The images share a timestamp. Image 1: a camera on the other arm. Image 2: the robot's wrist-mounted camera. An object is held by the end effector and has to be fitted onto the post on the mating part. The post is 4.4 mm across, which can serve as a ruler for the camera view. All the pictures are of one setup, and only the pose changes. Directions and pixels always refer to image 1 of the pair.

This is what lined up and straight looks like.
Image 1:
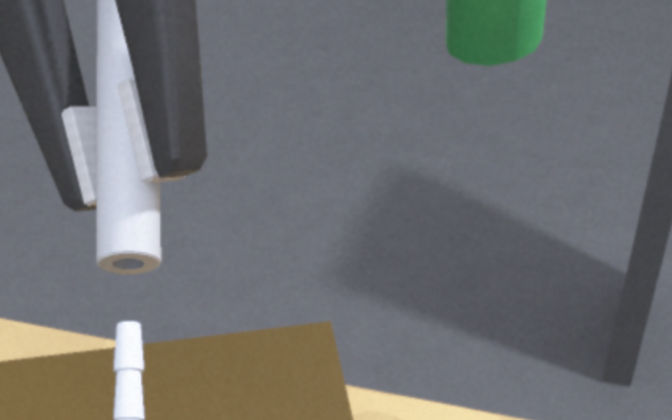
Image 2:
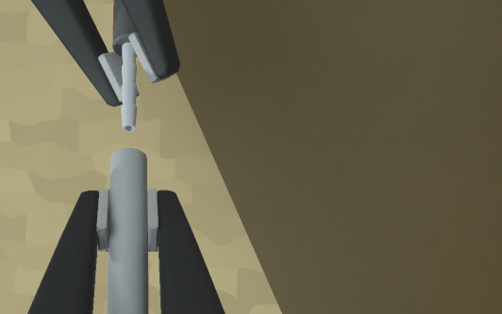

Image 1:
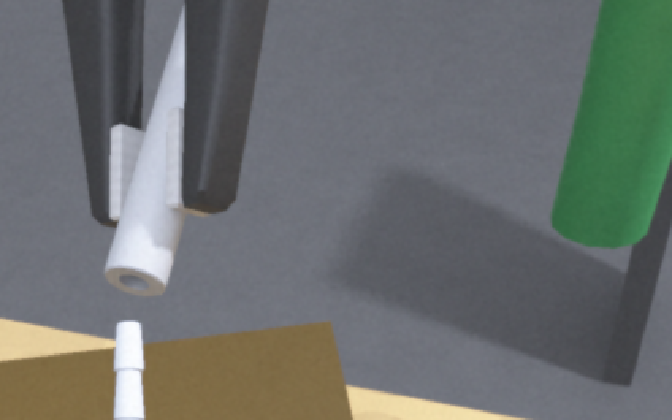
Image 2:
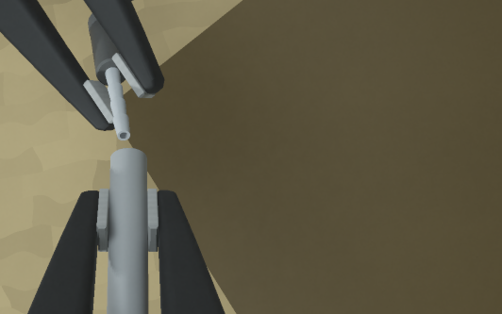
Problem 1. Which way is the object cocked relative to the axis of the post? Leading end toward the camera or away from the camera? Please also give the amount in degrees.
toward, 5°
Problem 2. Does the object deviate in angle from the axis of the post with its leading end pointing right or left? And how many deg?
left, 15°
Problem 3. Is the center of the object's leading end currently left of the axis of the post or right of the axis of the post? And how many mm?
right, 1 mm
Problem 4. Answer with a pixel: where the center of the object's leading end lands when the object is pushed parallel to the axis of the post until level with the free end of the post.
(134, 327)

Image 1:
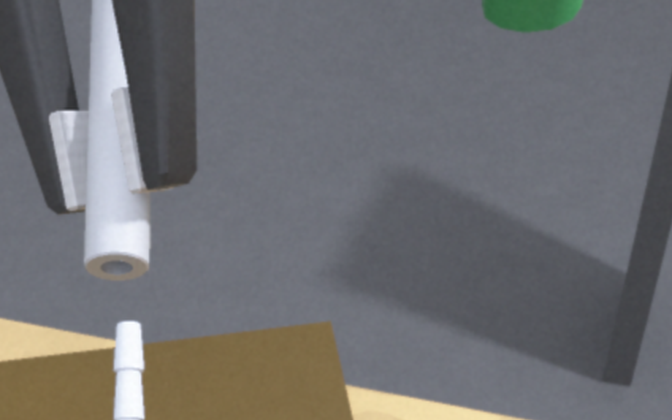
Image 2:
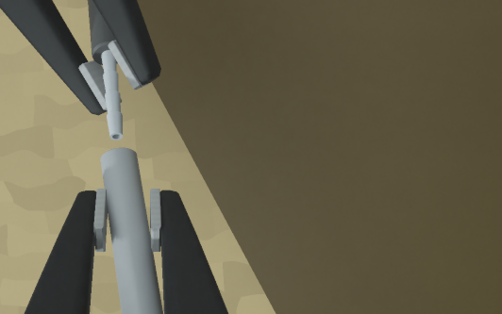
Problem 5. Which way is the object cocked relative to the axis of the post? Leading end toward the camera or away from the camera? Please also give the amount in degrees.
toward, 5°
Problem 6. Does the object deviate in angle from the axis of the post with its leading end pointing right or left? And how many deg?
left, 1°
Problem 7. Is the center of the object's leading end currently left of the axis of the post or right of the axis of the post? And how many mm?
left, 2 mm
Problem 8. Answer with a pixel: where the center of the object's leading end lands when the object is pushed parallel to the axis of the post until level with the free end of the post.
(116, 321)

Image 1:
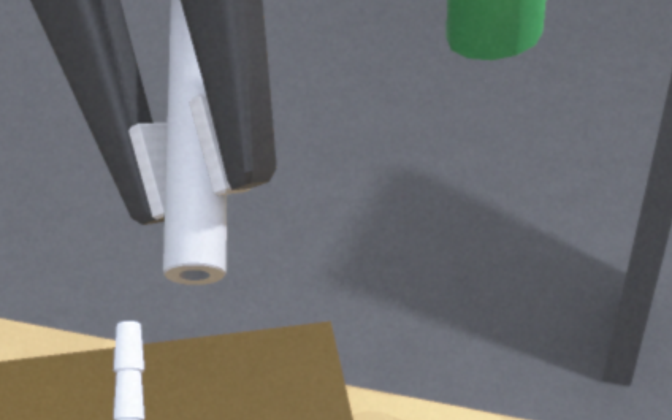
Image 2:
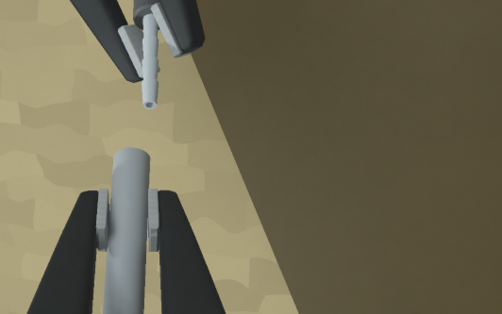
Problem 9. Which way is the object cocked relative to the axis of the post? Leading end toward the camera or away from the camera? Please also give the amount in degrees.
0°
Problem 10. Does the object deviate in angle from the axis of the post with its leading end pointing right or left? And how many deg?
left, 2°
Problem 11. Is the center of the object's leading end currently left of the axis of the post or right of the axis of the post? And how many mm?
right, 10 mm
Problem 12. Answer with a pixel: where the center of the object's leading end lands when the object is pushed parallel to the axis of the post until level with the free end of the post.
(195, 332)

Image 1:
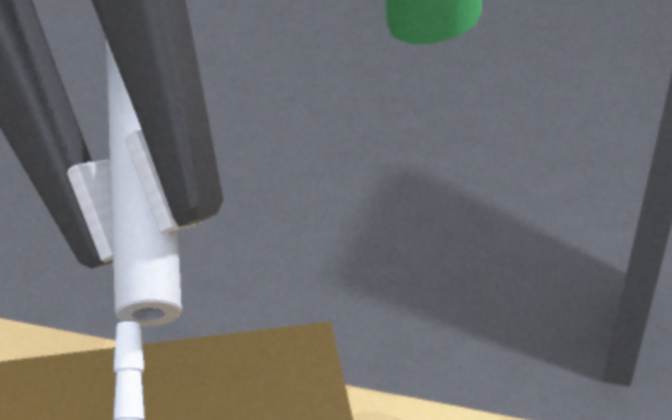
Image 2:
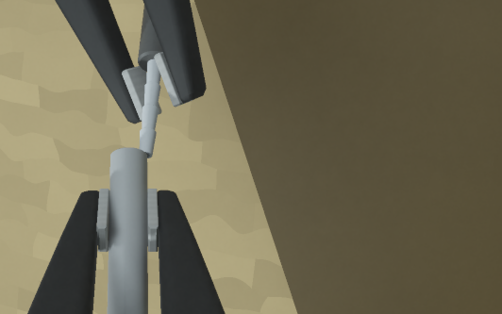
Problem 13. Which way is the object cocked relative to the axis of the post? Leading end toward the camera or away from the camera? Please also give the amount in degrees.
toward, 6°
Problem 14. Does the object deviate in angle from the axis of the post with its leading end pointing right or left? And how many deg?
right, 2°
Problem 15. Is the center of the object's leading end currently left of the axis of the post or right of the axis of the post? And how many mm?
right, 3 mm
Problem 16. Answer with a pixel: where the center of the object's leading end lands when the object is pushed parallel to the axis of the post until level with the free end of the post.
(148, 318)

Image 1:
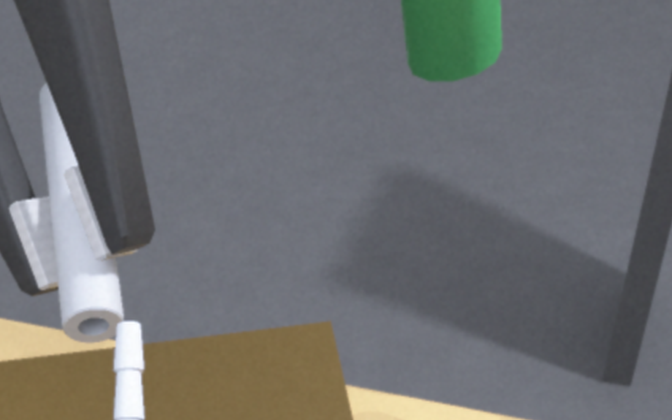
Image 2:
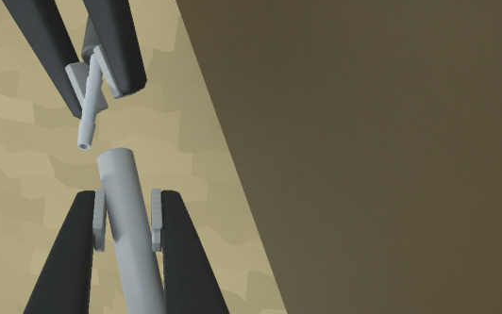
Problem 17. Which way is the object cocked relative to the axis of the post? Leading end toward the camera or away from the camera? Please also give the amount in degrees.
toward, 18°
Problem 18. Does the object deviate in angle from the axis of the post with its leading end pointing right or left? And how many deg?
right, 6°
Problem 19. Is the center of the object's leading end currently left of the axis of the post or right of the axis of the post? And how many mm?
left, 5 mm
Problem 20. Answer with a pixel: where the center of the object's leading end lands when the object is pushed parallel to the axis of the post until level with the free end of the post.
(93, 336)
